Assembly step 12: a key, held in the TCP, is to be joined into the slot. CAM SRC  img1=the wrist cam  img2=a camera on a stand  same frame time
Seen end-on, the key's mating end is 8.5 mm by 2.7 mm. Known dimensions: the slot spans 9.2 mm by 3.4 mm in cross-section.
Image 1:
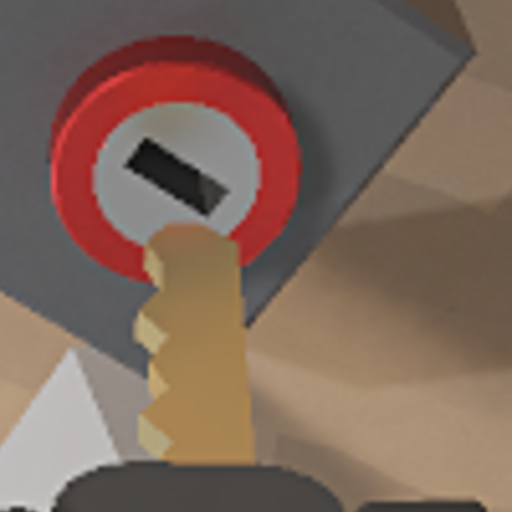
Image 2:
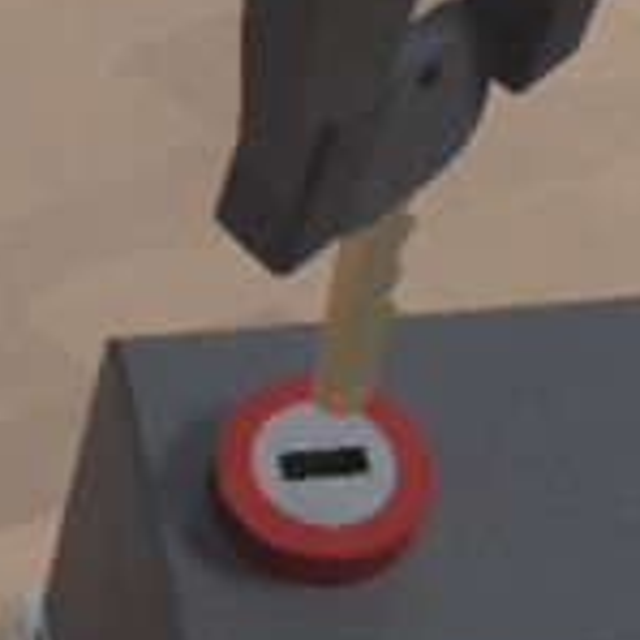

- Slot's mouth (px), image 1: (176, 177)
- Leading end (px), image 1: (184, 235)
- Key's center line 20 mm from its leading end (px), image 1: (191, 380)
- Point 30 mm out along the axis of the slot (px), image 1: (203, 352)
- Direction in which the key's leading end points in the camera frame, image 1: [0.09, -0.59, 0.80]
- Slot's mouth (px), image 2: (323, 463)
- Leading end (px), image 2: (344, 404)
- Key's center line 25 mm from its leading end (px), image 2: (377, 241)
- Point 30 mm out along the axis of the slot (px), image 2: (376, 298)
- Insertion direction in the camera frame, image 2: [-0.10, 0.58, 0.81]
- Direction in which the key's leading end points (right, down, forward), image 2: [-0.06, 0.66, 0.75]
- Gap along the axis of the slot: 11 mm
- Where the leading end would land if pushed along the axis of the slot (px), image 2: (325, 463)
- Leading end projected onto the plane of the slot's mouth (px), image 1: (174, 176)

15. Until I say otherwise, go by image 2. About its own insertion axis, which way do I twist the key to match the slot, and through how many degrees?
Clockwise, through 34 degrees.

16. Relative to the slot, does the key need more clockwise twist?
Yes.

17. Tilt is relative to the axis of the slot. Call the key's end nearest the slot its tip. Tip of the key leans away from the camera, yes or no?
No

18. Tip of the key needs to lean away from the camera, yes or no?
Yes

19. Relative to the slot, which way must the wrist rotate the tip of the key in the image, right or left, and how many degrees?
Left, 4 degrees

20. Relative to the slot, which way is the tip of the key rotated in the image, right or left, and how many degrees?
Right, 4 degrees

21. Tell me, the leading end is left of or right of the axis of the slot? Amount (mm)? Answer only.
0 mm
